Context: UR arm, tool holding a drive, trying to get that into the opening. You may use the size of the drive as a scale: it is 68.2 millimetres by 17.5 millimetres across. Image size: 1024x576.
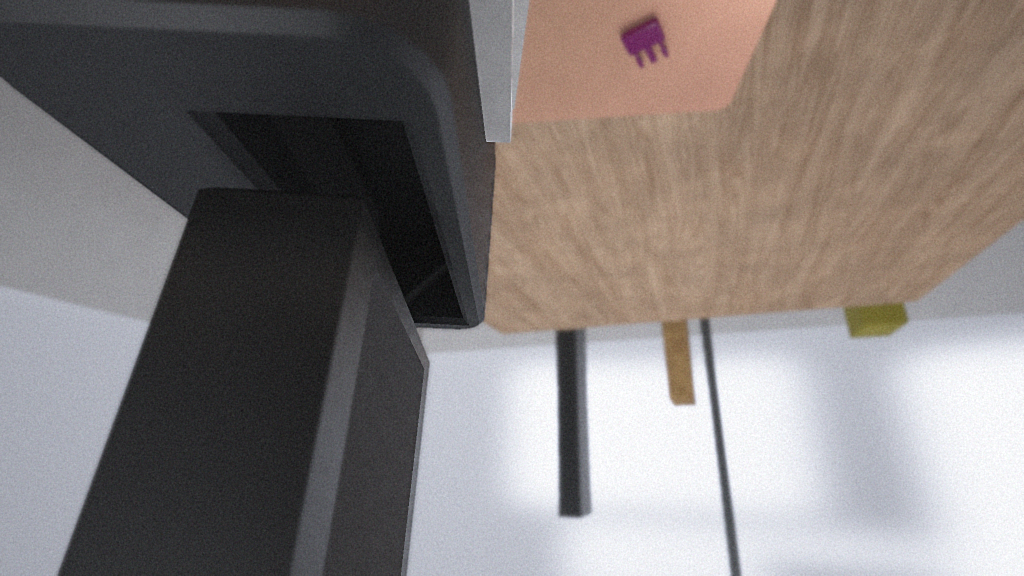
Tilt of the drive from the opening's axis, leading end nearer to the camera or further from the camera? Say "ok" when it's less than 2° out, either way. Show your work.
Leading end at [359, 302]
30 mm back along its center line: [326, 489]
If it were straight, that would be at [328, 489]
The difference has a component of 1.1 px nearer to the camera
At about 0.55 px/mm, that's 1.1 / 0.55 = 2.0 mm
Its rear end leans asin(2.0 / 30) = 4° that way, so its leading end points further from the camera
Final answer: further

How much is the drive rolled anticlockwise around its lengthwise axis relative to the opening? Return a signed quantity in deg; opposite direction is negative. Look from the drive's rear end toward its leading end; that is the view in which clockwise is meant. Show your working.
Across its leading end, its midline runs from [315, 300] to [403, 305]
Matched to the opening, that would run from [316, 300] to [403, 304]
So it's rolled about 2° clockwise
Final answer: -2

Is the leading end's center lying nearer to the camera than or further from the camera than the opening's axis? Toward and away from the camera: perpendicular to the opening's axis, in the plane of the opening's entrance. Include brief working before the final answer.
Leading end at [359, 302], opening at [388, 264]
Gap along the axis ≈ 4.8 mm
Pushed straight in, it lands at [364, 276]
Its miss has a component of 15.7 px further from the camera
Scale that way ≈ 2.02 px/mm
Offset = 15.7 / 2.02 = 7.8 mm
Final answer: further

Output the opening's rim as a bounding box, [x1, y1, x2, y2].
[208, 120, 462, 323]

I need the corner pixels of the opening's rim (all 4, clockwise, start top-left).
[208, 120], [399, 130], [462, 323], [383, 319]

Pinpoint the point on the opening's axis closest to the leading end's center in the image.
[384, 292]
